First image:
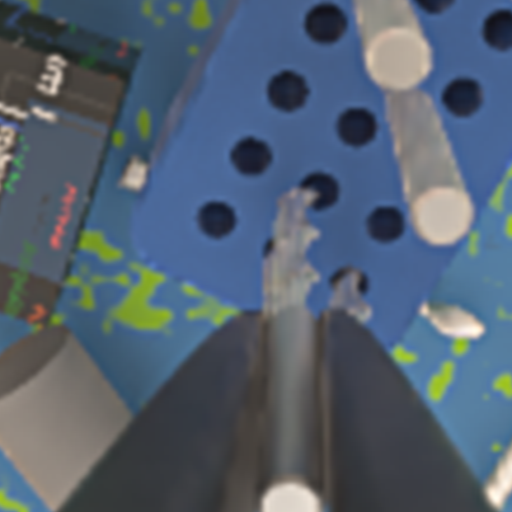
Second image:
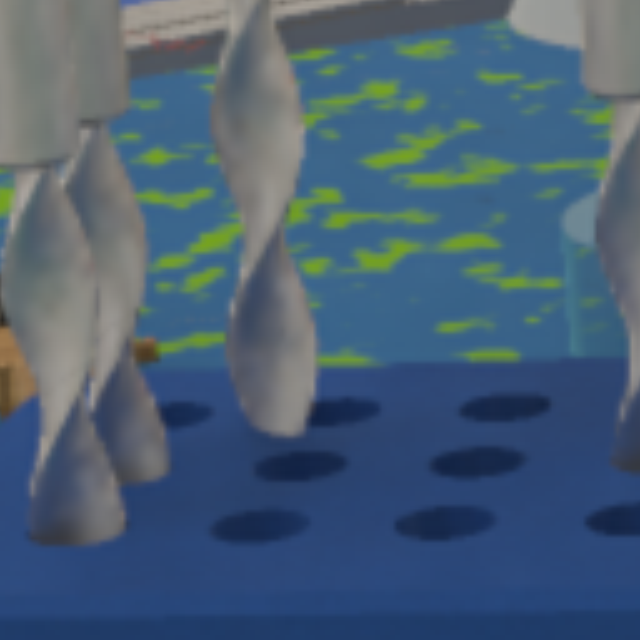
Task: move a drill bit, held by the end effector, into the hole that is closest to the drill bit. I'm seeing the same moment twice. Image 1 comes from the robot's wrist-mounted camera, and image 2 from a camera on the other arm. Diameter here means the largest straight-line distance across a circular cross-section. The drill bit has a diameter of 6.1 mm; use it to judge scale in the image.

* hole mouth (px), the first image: (319, 191)
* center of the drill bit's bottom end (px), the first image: (296, 198)
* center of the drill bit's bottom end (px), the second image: (276, 424)
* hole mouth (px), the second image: (299, 466)
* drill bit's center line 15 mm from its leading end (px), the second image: (261, 205)
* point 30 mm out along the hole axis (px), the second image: (254, 17)
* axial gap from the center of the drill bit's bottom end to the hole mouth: 0.002 m
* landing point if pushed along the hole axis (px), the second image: (279, 453)
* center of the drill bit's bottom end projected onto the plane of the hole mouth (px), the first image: (296, 193)
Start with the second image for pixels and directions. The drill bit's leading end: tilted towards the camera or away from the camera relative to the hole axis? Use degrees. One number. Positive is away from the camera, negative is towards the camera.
-1
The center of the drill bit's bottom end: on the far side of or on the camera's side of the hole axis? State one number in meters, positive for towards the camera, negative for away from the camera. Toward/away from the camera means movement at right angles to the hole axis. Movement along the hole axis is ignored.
-0.003
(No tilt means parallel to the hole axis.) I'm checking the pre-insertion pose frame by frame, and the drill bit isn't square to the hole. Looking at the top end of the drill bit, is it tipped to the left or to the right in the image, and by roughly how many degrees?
To the right, about 2°
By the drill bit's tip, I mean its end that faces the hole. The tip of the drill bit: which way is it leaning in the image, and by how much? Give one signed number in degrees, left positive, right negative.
2°
